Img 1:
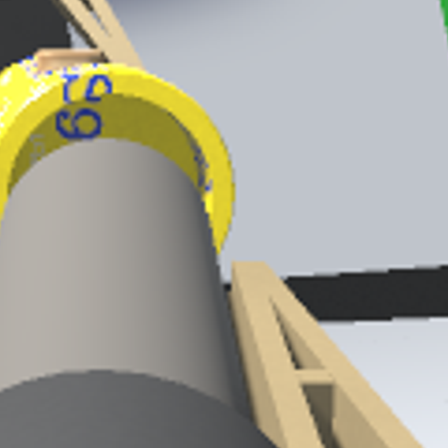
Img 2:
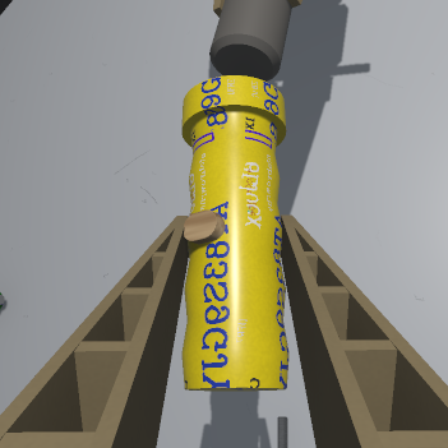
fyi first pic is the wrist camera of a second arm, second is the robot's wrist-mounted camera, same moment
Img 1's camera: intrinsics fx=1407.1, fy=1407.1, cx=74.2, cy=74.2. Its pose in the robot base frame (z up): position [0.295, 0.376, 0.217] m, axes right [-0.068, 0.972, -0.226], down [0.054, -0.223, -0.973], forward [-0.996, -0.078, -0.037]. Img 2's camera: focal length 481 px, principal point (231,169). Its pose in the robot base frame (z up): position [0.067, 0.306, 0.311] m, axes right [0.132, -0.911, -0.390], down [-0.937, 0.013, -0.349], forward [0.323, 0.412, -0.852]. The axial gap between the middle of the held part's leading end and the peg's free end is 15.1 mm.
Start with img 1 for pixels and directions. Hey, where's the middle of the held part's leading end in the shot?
(110,196)
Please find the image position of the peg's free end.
(105,234)
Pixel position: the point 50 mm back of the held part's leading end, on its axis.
(64,143)
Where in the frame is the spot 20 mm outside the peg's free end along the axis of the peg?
(106,178)
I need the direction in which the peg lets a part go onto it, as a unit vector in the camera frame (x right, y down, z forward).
[-0.03, 0.23, -0.97]
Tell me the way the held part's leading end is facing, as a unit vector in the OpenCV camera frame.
[0.12, 0.08, -0.99]
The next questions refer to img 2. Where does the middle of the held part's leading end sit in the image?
(233,105)
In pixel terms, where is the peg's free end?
(243,65)
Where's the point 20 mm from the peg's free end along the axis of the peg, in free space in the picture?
(230,117)
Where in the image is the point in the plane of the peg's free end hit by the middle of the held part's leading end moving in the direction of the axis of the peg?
(243,67)
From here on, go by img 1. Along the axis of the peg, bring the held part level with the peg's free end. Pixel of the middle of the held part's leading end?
(110,240)
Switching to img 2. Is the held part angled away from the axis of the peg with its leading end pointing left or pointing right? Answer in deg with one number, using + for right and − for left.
-12
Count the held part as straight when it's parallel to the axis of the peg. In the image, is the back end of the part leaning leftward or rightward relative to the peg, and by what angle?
Rightward, 12°
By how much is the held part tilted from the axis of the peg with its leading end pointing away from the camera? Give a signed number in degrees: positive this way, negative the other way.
-1
